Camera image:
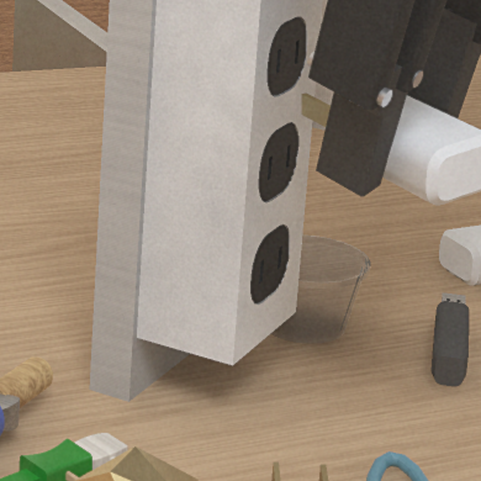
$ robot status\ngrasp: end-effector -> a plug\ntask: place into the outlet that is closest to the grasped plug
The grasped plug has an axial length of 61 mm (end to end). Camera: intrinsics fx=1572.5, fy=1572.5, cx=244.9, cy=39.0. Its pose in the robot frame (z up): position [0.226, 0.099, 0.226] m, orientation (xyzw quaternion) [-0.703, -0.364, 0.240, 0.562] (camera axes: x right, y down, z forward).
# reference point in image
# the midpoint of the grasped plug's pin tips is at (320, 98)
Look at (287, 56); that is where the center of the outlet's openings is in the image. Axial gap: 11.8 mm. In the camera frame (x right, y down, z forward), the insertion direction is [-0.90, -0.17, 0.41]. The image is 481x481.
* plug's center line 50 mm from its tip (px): (437, 157)
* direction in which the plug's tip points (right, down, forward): [-0.57, -0.28, 0.77]
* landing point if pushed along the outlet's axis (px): (283, 90)
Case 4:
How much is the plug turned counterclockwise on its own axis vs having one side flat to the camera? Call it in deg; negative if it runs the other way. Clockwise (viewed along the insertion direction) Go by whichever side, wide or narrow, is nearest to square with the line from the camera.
34
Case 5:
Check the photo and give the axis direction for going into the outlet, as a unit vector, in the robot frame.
[-0.90, -0.43, 0.00]
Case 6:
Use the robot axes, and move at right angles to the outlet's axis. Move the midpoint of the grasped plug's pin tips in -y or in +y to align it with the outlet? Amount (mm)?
+y, 1.3 mm
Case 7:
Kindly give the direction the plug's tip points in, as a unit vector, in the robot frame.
[-1.00, 0.06, 0.03]
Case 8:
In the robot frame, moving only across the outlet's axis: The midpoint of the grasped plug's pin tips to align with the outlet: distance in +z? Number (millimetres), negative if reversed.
9.9
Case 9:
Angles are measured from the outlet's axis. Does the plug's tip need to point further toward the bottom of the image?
Yes
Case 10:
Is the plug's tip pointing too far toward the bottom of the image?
No
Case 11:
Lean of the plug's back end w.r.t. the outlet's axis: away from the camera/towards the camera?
towards
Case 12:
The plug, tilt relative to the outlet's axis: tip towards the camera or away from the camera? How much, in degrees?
away, 27°
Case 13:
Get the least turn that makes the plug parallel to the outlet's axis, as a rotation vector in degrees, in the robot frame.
[1, -2, 29]
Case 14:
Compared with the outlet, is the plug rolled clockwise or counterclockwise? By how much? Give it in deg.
counterclockwise, 7°
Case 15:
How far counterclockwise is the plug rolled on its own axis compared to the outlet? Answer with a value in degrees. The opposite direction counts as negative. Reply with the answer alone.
7
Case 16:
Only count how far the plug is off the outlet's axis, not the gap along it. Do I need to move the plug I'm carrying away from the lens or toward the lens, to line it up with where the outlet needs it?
I need to move it toward the lens.
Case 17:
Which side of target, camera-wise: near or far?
Far.
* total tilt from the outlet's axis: 29°
